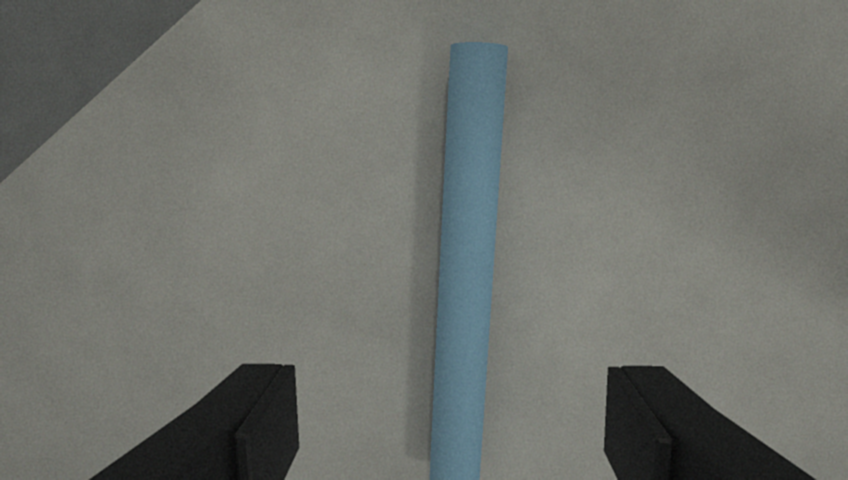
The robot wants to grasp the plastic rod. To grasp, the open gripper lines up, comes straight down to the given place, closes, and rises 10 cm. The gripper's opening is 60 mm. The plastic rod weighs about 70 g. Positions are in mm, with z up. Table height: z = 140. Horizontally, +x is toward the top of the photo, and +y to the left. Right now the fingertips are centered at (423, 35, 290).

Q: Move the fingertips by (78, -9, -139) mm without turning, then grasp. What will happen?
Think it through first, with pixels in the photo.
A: Open fingertips: (399, 69) and (548, 67)
Their height above the table: 10 mm
Way in: clear.
The fingers overlap it by 13 mm from their tips.
Width at the pads: 22 mm
Once gripped, the pads press on it head-on.
Weight: about 70 g
Center of mass: (466, 277), 88 mm horizontally from the middle of where it's gripped
The pads can hold that.
Answer: It's held firmly, and lifts cleanly.

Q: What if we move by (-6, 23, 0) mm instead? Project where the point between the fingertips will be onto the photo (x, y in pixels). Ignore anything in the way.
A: (335, 431)

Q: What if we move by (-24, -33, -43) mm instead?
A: (571, 418)
